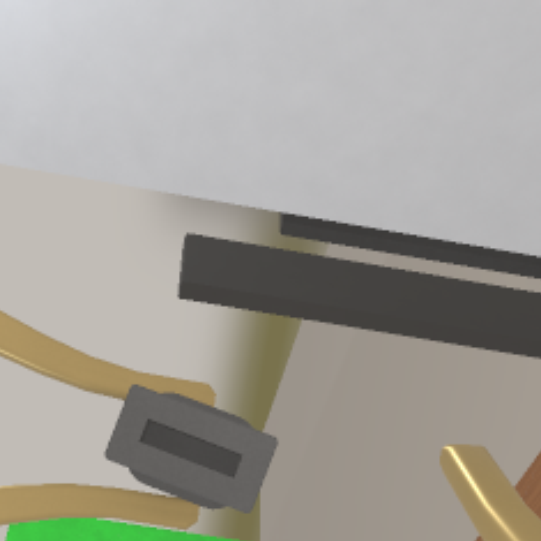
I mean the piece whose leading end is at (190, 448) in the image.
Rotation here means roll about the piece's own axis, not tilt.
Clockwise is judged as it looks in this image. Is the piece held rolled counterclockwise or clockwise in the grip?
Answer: clockwise
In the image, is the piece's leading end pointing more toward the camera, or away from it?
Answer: toward
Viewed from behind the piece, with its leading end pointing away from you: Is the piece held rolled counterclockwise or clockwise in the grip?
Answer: counterclockwise
